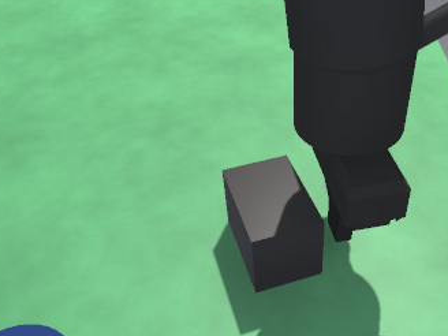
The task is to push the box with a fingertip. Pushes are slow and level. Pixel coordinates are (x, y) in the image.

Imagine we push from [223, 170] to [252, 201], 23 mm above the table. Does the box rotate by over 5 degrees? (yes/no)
no
